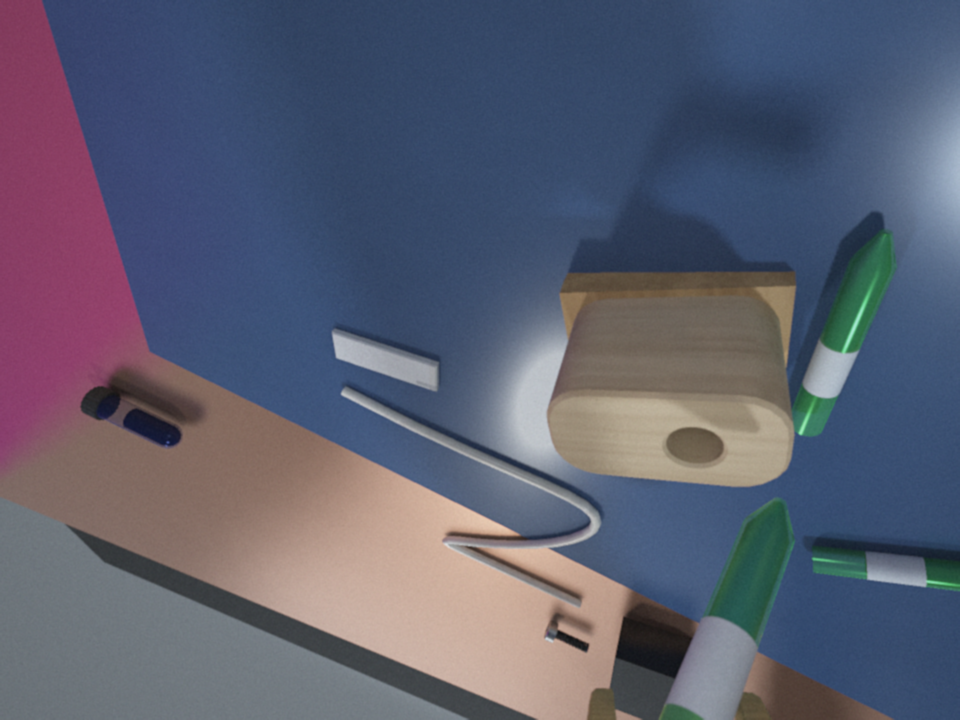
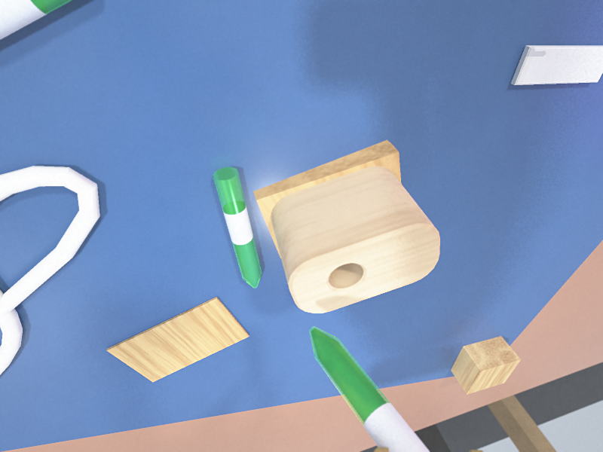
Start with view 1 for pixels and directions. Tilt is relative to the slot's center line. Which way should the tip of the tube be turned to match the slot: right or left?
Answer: Left
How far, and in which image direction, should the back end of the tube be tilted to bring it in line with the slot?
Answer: 18° to the right
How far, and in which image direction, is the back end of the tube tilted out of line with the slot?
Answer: 18° to the left
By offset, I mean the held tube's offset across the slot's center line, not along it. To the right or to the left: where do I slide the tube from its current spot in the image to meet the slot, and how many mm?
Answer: To the left, 17.3 mm
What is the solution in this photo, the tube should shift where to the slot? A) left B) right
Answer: A
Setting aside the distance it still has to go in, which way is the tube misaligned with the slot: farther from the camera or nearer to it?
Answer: Nearer
